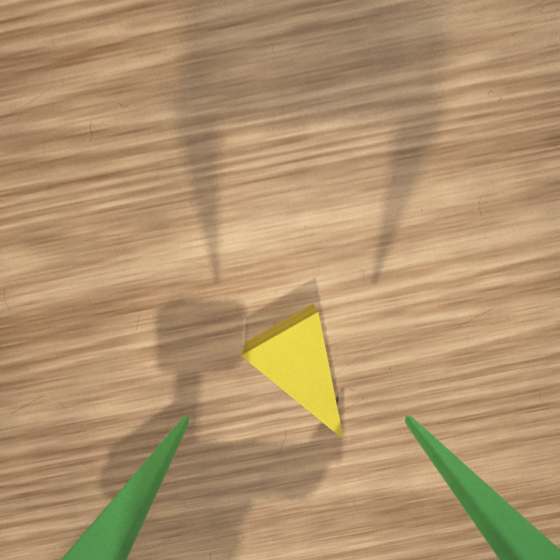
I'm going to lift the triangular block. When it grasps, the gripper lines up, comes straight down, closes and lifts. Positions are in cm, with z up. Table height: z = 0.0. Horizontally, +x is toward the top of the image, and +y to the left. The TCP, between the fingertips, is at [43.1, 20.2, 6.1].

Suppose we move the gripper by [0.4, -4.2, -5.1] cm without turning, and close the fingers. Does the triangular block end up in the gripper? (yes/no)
no

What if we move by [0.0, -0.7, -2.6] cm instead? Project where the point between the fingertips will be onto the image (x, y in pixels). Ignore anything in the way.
[307, 386]

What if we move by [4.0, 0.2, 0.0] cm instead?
[294, 327]

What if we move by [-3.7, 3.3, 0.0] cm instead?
[222, 498]

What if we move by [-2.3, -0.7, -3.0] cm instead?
[305, 421]

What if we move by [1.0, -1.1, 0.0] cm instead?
[325, 396]

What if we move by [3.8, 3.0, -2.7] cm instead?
[234, 313]
